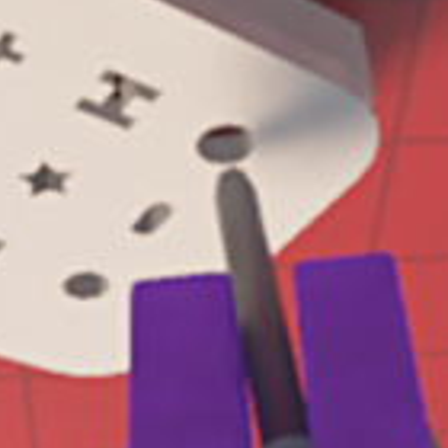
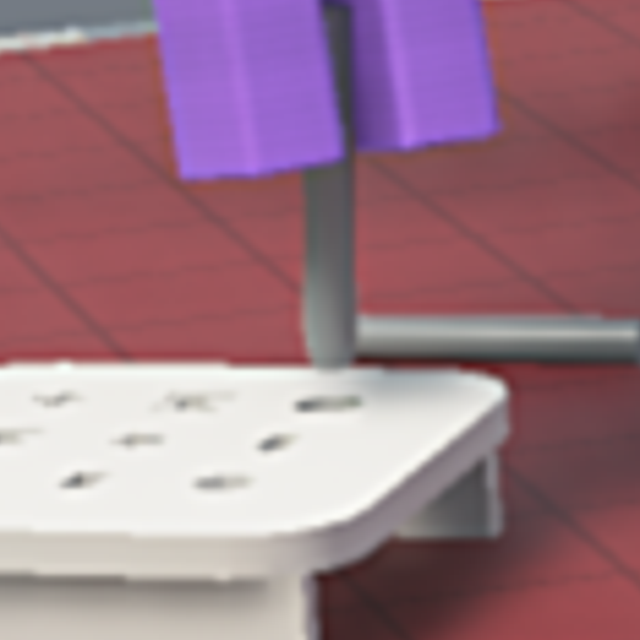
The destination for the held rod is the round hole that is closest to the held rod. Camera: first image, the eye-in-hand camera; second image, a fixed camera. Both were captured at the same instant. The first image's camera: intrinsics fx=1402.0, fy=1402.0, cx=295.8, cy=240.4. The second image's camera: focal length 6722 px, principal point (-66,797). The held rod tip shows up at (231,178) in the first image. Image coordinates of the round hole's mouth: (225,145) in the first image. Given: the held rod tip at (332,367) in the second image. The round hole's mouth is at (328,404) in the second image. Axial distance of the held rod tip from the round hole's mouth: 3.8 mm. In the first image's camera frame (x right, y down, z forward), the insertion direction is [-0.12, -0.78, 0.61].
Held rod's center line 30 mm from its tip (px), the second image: (326,53)
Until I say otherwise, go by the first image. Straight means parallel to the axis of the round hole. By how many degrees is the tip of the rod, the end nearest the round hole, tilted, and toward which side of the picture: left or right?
4° to the left
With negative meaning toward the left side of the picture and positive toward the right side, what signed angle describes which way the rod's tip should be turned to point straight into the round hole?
+4°
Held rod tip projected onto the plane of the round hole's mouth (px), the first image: (228,151)
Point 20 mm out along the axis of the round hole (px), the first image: (243,294)
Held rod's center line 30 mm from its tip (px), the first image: (280,410)
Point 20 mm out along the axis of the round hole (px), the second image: (314,199)
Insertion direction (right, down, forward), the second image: [0.08, 0.95, 0.29]
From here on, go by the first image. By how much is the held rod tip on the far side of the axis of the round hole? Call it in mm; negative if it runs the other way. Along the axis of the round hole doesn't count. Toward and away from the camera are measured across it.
1
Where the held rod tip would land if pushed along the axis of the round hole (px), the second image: (334,406)
